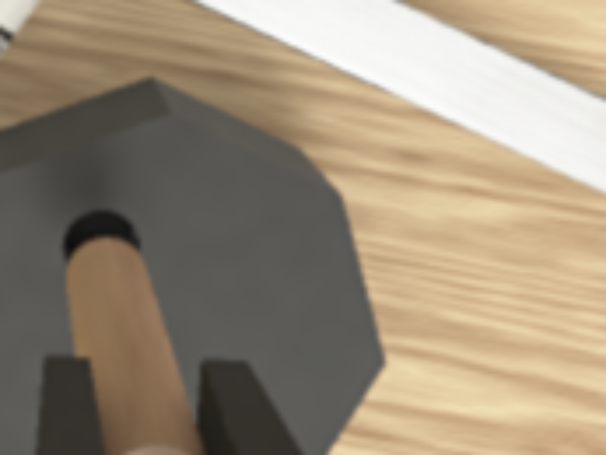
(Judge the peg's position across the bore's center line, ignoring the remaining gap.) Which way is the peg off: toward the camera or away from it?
Toward the camera, 1.2 mm.
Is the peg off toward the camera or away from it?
toward
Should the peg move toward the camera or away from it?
away
